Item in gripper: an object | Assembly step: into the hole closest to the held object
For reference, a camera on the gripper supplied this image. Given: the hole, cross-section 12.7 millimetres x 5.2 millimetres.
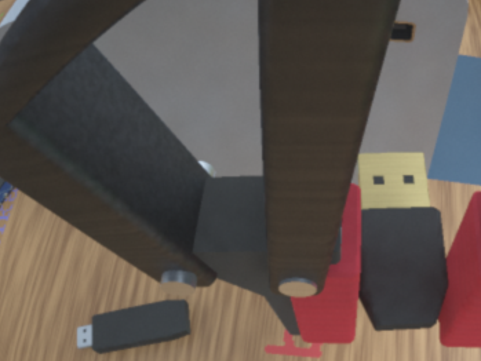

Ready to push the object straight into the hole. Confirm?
Not yet. Swing the object's tail end 4° left and 9° closer to the camera, pivoting on its leading end. Then guide it straight in.

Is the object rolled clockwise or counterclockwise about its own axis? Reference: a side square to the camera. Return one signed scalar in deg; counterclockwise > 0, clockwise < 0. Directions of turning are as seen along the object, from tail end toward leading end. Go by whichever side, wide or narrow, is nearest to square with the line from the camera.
-8

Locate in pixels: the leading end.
(389, 157)

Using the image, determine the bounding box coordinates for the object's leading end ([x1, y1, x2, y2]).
[356, 151, 423, 164]

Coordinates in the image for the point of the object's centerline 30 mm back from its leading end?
(404, 317)

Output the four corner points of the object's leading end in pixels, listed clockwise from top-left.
(357, 152), (423, 151), (420, 162), (356, 164)

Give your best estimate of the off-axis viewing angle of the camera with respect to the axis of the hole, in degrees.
37°

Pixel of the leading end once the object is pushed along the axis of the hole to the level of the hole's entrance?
(384, 31)

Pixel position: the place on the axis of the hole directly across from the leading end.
(389, 157)
